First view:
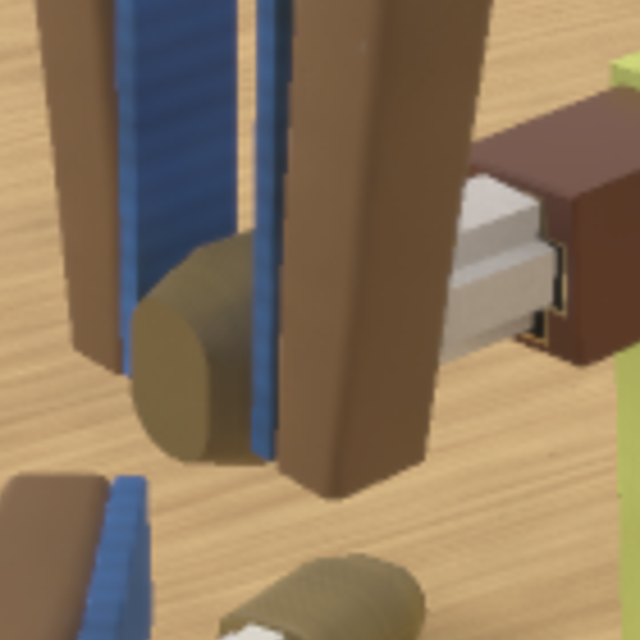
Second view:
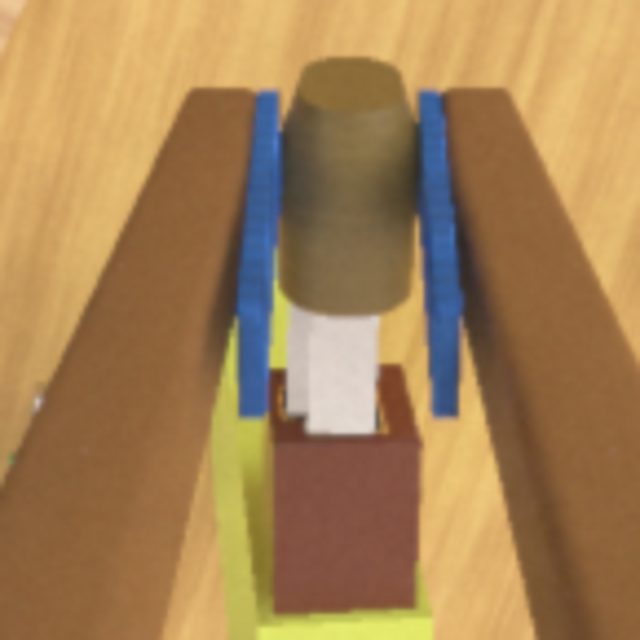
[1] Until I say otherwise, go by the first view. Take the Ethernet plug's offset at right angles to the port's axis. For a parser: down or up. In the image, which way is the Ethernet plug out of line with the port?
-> up

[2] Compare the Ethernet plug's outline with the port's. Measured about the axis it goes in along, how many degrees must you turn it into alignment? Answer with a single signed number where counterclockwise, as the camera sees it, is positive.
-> +6 degrees

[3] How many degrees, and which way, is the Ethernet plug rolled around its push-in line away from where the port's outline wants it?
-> 6° clockwise.
